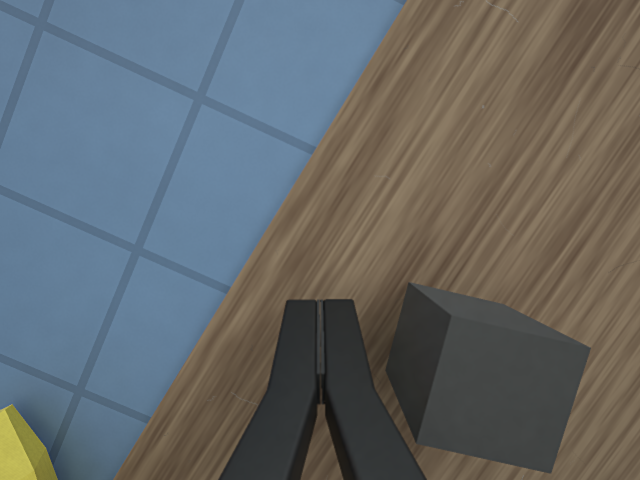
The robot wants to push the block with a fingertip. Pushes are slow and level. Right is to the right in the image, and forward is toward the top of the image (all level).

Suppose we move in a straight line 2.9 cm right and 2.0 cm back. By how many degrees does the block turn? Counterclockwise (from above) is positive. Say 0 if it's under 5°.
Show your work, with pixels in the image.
The push goes from (320, 314) to (410, 373).
In the image, it goes mostly right.
The center of mass is at (467, 361). Projected to the push's height, it's at (452, 345).
The push's line passes below the center of mass.
Pushing right, below the center of mass, turns it counterclockwise.
Answer: 42

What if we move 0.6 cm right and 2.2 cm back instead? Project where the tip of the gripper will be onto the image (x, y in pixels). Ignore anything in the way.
(337, 380)

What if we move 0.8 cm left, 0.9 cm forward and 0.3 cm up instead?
(294, 288)
